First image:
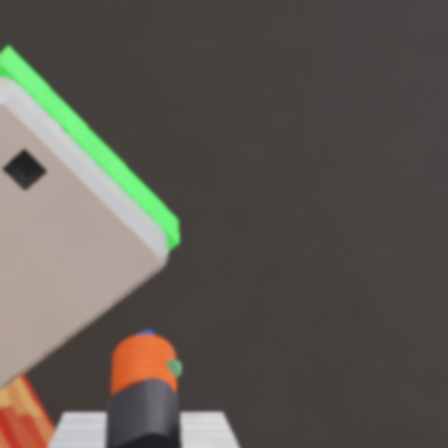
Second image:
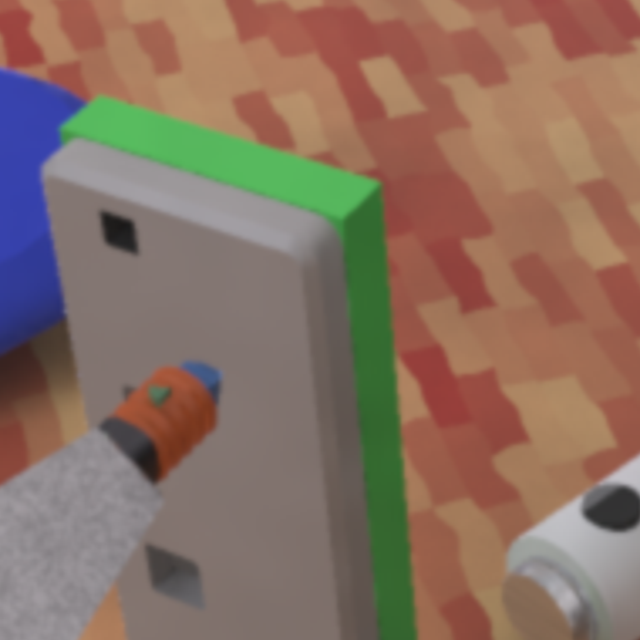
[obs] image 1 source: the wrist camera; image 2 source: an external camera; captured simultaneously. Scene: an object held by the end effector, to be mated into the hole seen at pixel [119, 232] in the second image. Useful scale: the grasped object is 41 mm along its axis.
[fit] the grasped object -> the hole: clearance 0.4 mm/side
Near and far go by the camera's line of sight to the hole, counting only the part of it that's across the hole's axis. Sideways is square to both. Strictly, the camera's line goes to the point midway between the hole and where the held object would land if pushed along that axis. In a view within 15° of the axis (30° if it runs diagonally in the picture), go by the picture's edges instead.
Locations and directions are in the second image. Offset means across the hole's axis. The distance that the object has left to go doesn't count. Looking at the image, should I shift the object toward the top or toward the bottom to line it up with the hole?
Shift it toward the top of the image.

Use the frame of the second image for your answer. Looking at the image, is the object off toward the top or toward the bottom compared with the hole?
It's off toward the bottom of the image.

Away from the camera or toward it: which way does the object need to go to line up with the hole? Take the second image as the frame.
away

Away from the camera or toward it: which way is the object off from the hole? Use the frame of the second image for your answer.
toward

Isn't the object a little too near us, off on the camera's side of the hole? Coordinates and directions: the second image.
Yes

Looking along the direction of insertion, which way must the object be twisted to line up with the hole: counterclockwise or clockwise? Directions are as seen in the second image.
counterclockwise

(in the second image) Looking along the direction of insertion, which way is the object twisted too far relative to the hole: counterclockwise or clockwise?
clockwise

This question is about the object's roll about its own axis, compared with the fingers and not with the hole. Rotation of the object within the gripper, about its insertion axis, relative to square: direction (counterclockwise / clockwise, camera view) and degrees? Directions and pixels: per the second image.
counterclockwise, 30.0°

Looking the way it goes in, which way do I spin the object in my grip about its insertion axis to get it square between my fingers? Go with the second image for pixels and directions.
Clockwise

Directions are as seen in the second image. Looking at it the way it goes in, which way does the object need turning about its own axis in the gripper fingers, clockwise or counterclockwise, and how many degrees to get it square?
30.0° clockwise
